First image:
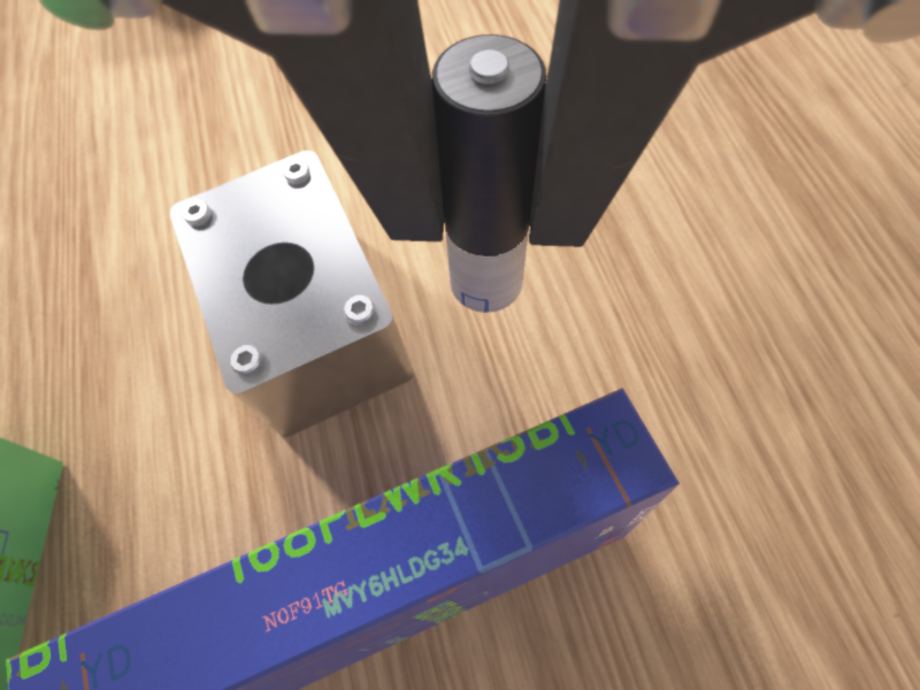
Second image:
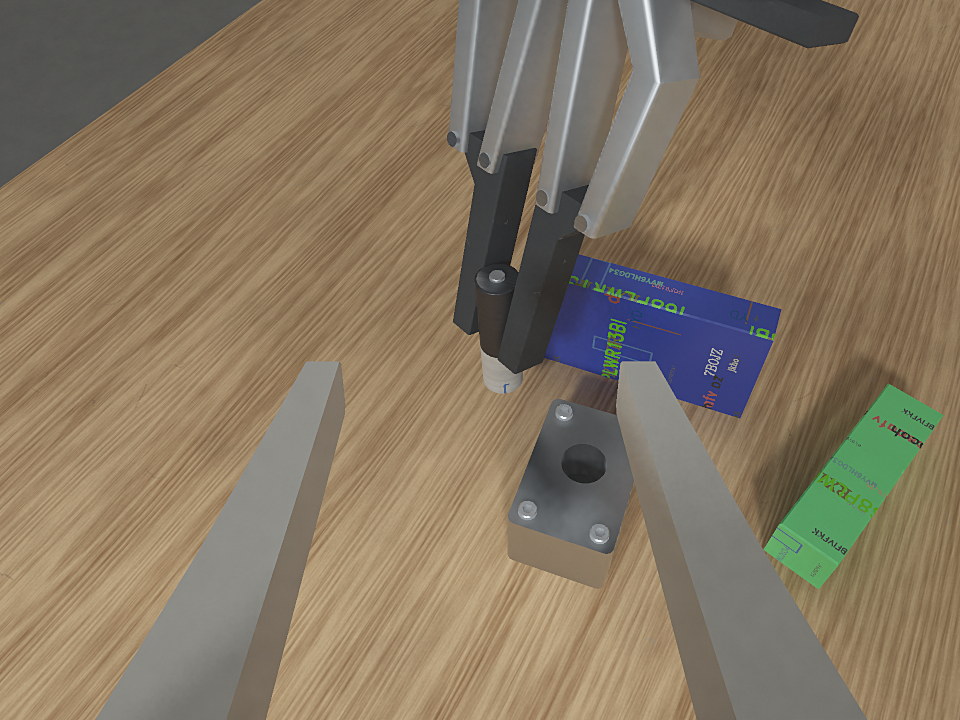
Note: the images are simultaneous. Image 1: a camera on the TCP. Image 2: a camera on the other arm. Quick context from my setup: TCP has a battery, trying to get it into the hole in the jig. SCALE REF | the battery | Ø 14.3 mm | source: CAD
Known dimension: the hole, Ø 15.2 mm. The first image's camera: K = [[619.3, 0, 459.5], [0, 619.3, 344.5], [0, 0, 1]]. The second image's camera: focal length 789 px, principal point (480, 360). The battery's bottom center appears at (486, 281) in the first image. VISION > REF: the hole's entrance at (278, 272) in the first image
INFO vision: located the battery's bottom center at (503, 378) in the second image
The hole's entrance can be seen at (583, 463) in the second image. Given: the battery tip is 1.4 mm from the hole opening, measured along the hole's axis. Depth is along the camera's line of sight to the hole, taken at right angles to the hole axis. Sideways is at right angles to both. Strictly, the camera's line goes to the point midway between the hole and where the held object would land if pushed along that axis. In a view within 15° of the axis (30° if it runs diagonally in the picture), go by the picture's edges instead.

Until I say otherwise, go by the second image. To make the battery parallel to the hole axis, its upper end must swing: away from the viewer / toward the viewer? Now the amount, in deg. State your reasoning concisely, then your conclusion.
If it were straight, the battery would be seen about 36° from end-on
It's seen about 39° from end-on
Its upper end leans 39 - 36 = 3° away from the viewer, so its bottom points toward the viewer
=> 3 degrees toward

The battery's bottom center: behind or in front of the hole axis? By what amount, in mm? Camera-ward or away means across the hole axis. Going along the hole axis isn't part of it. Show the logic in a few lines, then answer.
The second image: bottom at (503, 378), hole at (583, 463)
The first image: bottom at (486, 281), hole at (278, 272)
Let g be the gap along the axis, d the offset away from the second image's camera, and s the offset to the right in the second image
s ≈ -29.9 mm
In the second image it looks 24.9 mm out along the axis: 0.51 g + 0.85 d + 0.09 s = 24.9
In the first image it looks -21.6 mm out along the axis: 0.62 g - 0.78 d - 0.07 s = -21.6
Solving: g = 1.5 mm, d = 31.6 mm
=> 31.6 mm behind

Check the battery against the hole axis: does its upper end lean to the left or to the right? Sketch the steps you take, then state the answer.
Bottom at (503, 378)
50 mm back along its center line: (497, 277)
If it were straight, that would be at (503, 282)
The difference has a component of 6.4 px to the left
At about 3.22 px/mm, that's 6.4 / 3.22 = 2.0 mm
Its upper end leans asin(2.0 / 50) = 2° that way, so its bottom points to the right
=> left
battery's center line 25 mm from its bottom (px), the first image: (487, 200)
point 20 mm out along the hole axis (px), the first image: (239, 212)
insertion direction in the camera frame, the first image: [0.08, 0.43, 0.90]
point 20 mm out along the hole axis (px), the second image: (589, 430)
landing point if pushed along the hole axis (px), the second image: (503, 380)
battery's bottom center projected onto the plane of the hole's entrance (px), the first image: (486, 285)
